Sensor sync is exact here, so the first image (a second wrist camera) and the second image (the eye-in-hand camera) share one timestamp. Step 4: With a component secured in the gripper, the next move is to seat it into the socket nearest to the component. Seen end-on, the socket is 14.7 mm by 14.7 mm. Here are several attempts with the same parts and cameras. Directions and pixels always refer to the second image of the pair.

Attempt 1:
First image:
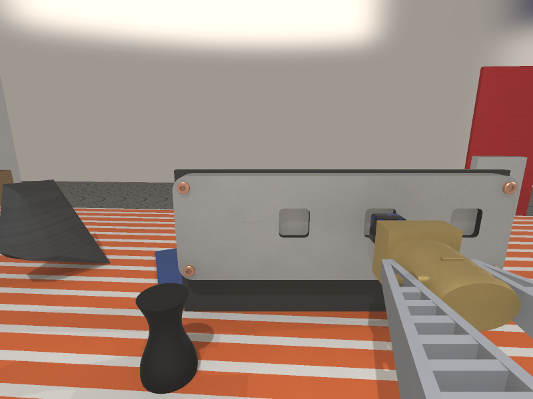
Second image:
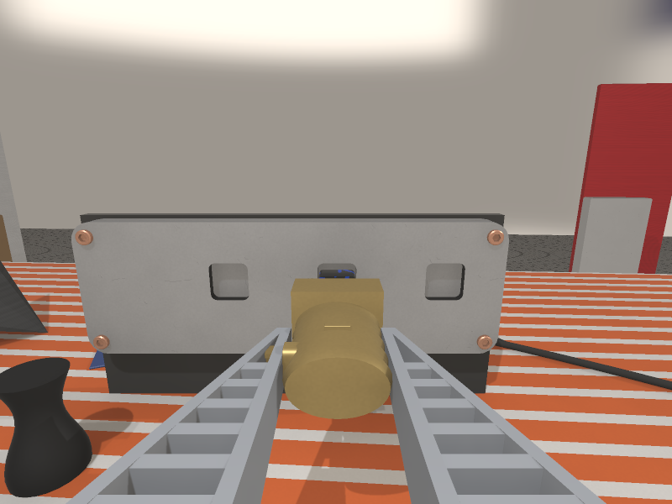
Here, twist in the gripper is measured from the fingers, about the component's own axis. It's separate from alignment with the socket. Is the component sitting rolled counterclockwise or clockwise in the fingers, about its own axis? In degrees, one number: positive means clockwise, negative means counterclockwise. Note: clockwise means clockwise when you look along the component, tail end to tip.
0
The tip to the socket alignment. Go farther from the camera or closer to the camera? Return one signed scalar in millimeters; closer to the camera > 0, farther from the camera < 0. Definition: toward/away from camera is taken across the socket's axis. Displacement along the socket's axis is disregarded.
0.0
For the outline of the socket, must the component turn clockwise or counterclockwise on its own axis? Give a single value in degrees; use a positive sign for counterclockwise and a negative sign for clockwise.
0
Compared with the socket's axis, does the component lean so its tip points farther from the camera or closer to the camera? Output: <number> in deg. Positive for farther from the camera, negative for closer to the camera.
0
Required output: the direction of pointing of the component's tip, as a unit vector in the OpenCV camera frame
[0.00, -0.24, 0.97]

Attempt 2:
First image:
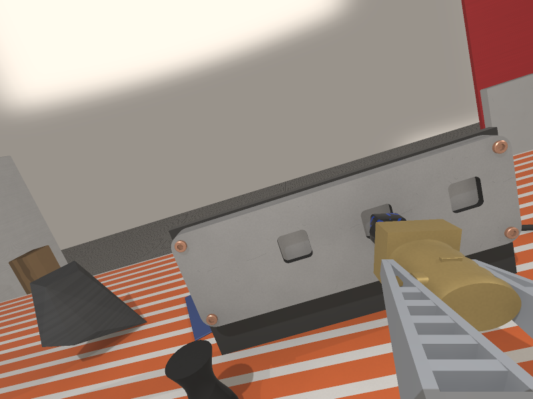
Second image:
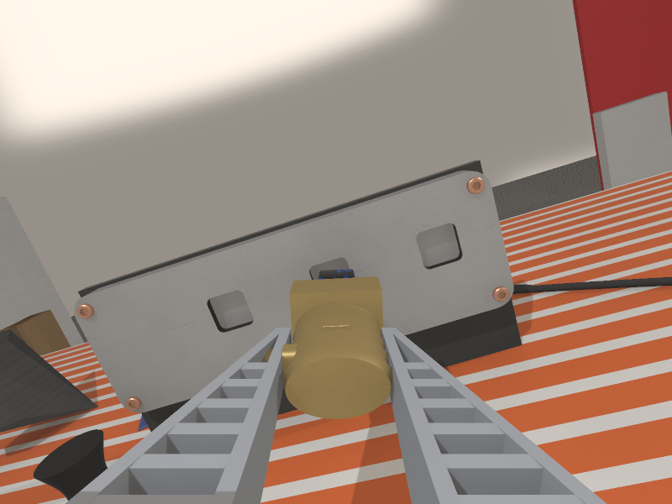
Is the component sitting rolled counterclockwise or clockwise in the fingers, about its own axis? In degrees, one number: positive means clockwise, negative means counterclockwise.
-3
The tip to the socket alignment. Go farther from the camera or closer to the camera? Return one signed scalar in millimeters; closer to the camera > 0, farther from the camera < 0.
1.7
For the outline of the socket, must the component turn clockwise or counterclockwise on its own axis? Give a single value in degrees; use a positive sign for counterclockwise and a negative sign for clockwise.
15
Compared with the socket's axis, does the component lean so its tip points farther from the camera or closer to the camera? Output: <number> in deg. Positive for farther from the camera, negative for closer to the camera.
0
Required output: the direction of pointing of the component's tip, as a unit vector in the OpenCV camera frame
[0.00, -0.24, 0.97]

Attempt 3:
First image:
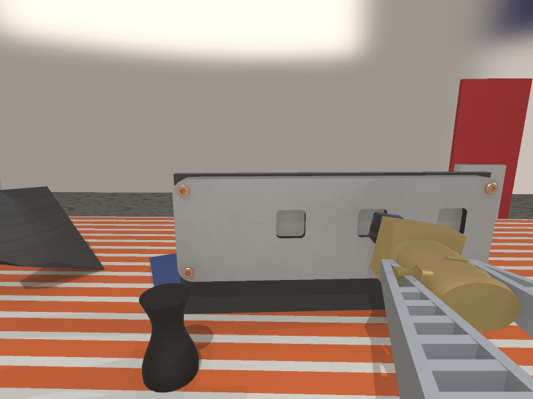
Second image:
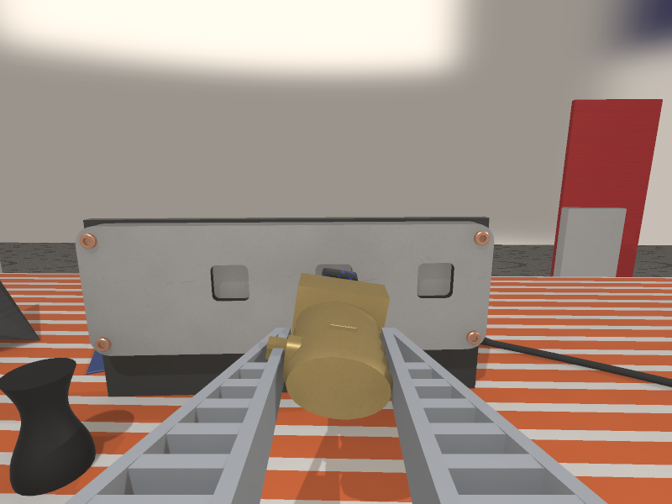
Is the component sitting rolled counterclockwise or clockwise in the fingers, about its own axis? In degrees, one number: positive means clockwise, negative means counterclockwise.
9
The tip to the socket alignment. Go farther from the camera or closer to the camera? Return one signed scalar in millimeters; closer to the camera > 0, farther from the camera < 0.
-1.8
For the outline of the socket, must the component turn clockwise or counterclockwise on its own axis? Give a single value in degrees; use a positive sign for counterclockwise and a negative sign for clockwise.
9
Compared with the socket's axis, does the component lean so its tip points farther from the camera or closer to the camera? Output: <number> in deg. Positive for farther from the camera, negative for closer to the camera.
-2
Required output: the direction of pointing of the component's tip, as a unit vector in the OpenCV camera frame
[0.00, -0.24, 0.97]

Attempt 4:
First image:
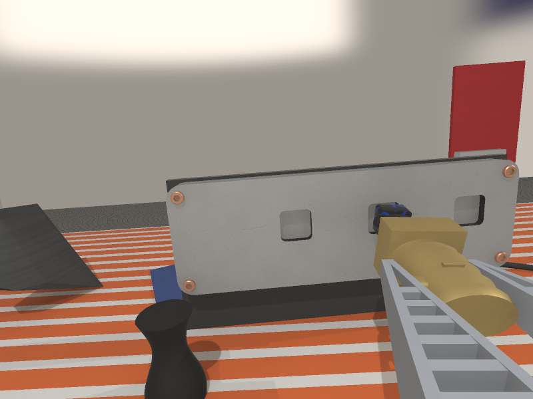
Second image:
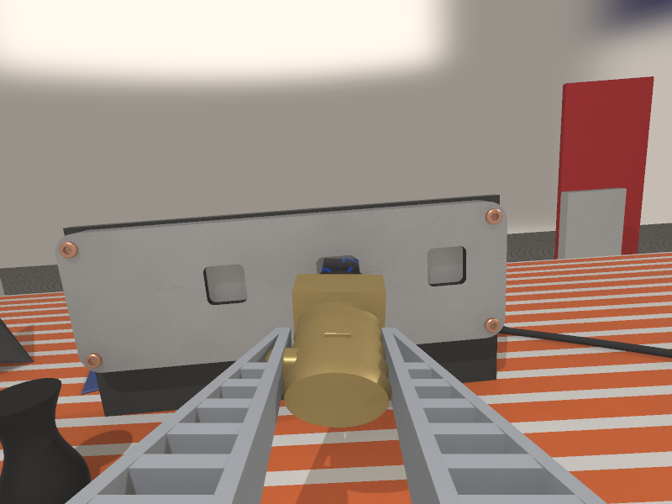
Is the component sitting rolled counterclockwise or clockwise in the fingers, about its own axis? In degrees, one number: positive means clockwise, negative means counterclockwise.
0
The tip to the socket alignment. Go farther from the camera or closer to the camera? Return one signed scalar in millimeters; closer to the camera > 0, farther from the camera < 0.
-0.7
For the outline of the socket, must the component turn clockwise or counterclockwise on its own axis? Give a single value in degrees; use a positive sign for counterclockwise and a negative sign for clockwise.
4
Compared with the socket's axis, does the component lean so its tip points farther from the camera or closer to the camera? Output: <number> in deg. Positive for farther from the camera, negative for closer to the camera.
-8
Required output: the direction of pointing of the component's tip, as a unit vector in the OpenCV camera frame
[0.03, -0.35, 0.93]

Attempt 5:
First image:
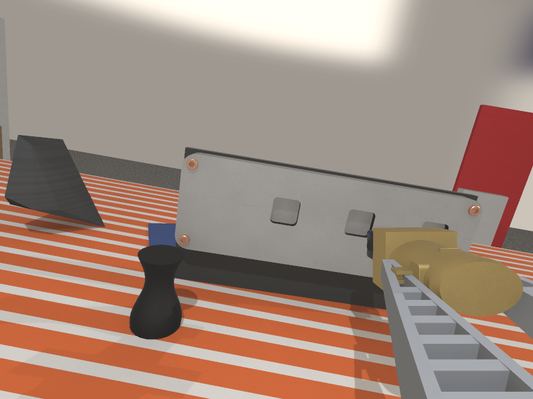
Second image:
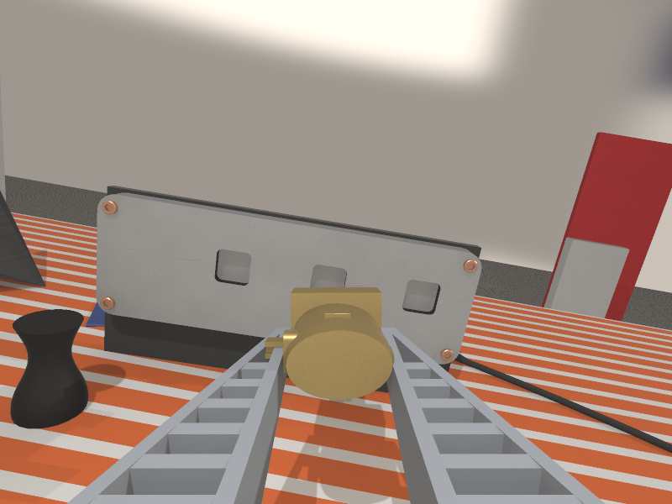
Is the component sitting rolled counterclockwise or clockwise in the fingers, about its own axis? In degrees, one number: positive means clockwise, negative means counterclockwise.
0
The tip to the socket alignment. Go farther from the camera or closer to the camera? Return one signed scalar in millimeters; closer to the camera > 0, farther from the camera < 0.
1.9
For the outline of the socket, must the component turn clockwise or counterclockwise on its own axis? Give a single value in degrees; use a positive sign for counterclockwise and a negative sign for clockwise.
-9
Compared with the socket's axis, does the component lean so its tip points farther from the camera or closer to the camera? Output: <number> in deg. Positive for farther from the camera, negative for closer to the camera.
12
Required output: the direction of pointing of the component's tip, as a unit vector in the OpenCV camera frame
[-0.02, -0.03, 1.00]
